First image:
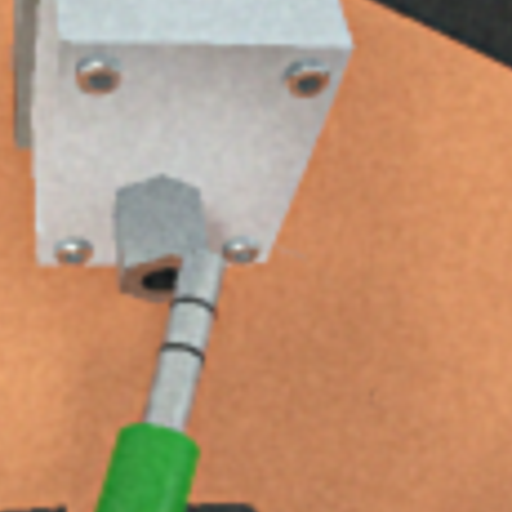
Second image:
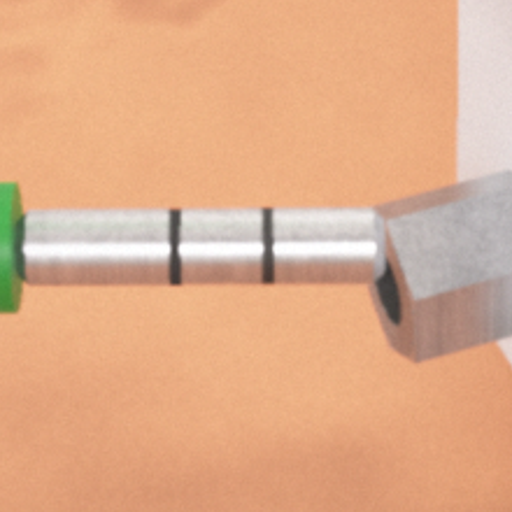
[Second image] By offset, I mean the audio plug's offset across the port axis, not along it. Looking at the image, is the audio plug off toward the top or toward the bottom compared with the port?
It's off toward the top of the image.
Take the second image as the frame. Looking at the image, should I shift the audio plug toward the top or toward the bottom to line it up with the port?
Shift it toward the bottom of the image.
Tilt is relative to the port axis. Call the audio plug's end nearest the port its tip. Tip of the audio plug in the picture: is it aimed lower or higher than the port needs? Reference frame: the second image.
lower
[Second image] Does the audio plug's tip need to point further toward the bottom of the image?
No
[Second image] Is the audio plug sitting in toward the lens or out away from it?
in
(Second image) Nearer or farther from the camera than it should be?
nearer
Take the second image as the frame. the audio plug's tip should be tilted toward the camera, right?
no
